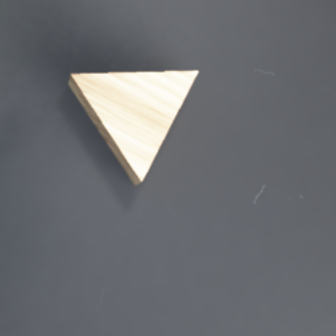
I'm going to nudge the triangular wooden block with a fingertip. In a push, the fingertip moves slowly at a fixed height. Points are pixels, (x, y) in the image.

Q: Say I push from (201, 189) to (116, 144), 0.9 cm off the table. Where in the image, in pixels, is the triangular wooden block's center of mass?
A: (133, 112)

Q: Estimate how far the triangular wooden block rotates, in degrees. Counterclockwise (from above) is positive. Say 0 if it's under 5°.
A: -38
